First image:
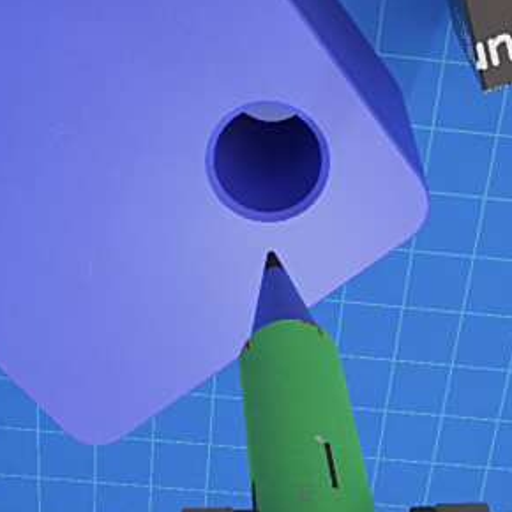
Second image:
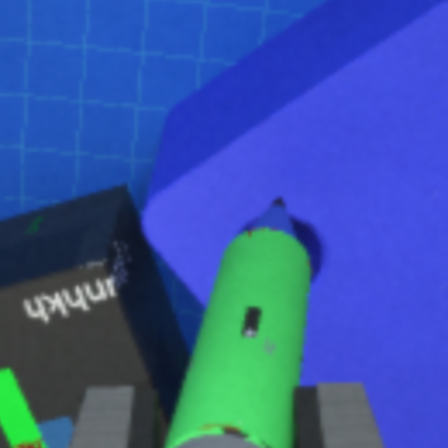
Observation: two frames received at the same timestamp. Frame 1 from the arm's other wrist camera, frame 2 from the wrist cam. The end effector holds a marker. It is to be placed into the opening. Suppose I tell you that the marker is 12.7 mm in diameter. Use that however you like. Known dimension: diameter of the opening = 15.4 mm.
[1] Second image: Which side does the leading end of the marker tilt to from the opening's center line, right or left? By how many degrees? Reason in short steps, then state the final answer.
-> Leading end at x=279, y=200
50 mm back along its center line: x=252, y=337
If it were straight, that would be at x=286, y=361
The difference has a component of 33.2 px left
At about 8.22 px/mm, that's 33.2 / 8.22 = 4.0 mm
Its rear end leans asin(4.0 / 50) = 5° that way, so its leading end points right
Final answer: 5° right
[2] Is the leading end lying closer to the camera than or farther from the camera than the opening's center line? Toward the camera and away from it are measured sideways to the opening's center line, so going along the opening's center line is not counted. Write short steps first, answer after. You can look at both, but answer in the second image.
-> The second image: leading end at x=279, y=200, opening at x=278, y=260
The first image: leading end at x=271, y=254, opening at x=267, y=163
Let g be the gap along the axis, d the offset away from the second image's camera, and s the offset to the right in the second image
s ≈ 0.6 mm
In the second image it looks -9.7 mm out along the axis: 0.44 g + 0.9 d = -9.7
In the first image it looks 12.7 mm out along the axis: 0.33 g - 0.94 d + 0.12 s = 12.7
Solving: g = 3.2 mm, d = -12.3 mm
Final answer: Closer
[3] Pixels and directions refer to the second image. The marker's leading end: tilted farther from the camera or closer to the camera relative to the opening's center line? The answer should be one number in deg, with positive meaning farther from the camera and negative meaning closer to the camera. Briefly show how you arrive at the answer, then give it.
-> Leading end at x=279, y=200
50 mm back along its center line: x=252, y=337
If it were straight, that would be at x=286, y=361
The difference has a component of 24.3 px closer to the camera
At about 7.06 px/mm, that's 24.3 / 7.06 = 3.4 mm
Its rear end leans asin(3.4 / 50) = 4° that way, so its leading end points farther from the camera
Final answer: 4
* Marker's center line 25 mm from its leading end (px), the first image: x=286, y=345
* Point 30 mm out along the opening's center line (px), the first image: x=264, y=249
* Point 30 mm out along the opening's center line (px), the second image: x=282, y=350
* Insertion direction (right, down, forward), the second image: [0.04, -0.51, 0.86]
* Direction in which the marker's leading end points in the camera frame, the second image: [0.13, -0.45, 0.88]
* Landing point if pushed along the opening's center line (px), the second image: x=279, y=193
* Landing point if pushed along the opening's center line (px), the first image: x=271, y=245
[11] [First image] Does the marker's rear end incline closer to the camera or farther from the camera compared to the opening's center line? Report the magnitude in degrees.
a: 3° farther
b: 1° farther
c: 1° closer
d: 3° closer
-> a
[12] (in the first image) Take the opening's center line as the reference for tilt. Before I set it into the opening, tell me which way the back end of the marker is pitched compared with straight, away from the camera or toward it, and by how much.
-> Away from the camera by 3°
